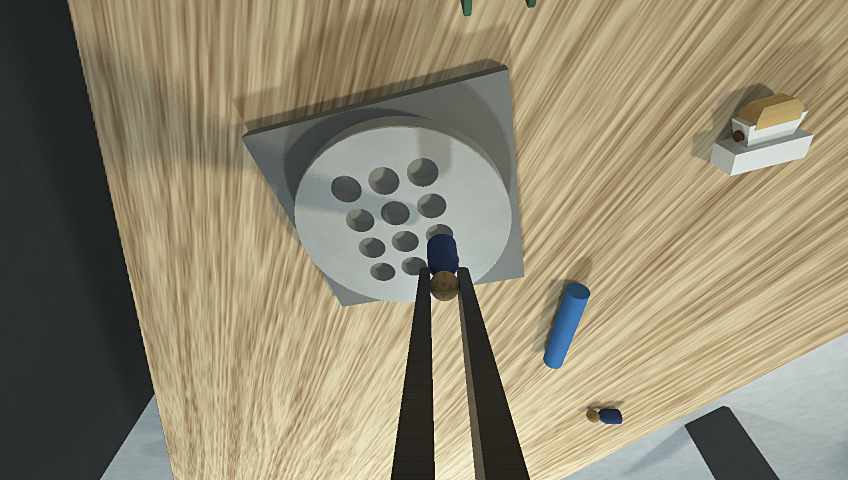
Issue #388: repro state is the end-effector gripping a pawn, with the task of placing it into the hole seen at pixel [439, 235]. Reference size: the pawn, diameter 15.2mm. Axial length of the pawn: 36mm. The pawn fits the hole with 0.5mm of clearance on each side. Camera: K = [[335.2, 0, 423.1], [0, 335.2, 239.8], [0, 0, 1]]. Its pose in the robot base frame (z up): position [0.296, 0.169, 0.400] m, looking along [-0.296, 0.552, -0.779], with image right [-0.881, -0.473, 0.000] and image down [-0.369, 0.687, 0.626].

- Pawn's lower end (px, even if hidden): (441, 244)
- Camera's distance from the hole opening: 19.6 cm
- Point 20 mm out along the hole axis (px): (440, 258)
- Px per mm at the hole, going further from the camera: 1.3
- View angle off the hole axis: 38°
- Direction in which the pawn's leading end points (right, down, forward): [0.00, -0.63, 0.78]
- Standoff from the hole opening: 20 mm
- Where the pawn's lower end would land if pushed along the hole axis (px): (440, 222)

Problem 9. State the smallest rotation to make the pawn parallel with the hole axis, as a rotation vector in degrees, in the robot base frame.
[0, 0, 0]

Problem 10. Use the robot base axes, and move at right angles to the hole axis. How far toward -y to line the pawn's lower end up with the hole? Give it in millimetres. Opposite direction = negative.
-8

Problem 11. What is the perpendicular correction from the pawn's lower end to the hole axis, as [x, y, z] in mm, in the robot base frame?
[-4.3, 8.3, 0.0]

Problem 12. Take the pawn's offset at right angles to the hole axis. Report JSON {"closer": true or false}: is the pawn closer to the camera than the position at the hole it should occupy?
{"closer": true}

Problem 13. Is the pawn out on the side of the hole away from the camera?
No

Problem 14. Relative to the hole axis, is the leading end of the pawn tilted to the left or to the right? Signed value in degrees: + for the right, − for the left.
0

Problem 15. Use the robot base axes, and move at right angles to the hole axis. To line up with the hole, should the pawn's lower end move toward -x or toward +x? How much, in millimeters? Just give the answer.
-x, 4 mm

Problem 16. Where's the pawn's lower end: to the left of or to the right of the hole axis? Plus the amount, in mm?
Right, 1 mm
